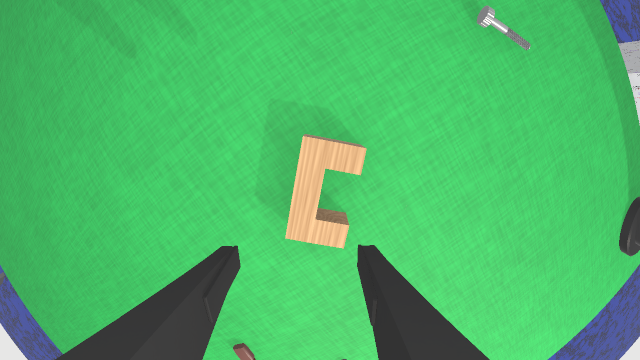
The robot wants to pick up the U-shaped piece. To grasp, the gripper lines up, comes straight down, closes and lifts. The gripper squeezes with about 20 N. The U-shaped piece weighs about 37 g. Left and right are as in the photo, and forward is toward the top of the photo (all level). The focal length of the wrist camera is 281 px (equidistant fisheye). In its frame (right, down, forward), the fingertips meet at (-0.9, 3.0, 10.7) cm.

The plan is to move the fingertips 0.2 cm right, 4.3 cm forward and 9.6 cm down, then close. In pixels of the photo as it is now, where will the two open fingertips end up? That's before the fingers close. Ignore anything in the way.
(276, 133) and (344, 131)

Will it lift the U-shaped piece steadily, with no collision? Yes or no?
No
